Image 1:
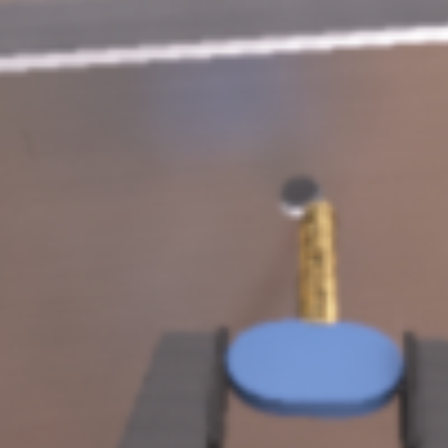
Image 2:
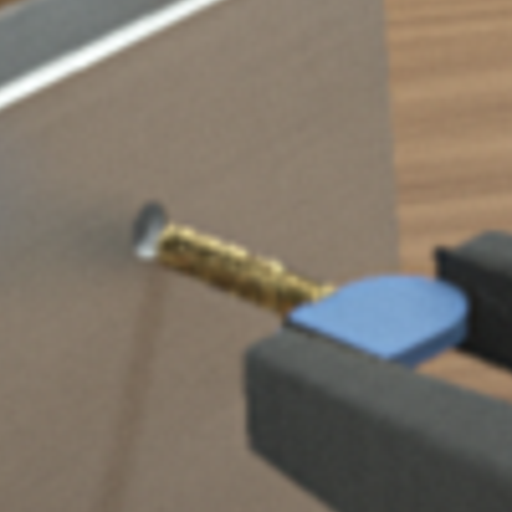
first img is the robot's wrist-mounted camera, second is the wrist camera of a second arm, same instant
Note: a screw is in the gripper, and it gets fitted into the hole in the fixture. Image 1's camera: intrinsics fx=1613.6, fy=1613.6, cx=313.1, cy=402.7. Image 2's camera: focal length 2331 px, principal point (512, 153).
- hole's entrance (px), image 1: (300, 196)
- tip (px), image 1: (319, 216)
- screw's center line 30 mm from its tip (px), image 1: (313, 397)
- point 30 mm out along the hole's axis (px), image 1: (359, 366)
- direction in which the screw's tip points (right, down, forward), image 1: [0.02, -0.66, 0.75]
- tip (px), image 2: (170, 246)
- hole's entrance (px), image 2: (149, 228)
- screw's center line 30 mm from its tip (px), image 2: (409, 344)
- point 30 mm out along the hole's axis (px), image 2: (435, 288)
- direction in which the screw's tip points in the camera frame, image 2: [-0.75, -0.25, 0.61]
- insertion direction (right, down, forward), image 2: [-0.87, -0.15, 0.47]
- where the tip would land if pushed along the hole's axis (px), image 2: (165, 245)
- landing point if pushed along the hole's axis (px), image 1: (318, 214)
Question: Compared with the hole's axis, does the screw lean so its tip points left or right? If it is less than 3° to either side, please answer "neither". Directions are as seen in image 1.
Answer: right
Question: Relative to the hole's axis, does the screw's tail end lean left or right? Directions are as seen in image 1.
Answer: left
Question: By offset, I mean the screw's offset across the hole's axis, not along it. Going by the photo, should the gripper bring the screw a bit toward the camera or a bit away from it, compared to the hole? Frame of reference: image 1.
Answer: A bit toward the camera, 3 mm.
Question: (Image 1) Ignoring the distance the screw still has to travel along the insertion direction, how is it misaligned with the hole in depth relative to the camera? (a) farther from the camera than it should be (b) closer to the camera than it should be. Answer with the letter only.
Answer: a
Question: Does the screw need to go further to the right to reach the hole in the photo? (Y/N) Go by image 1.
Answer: N
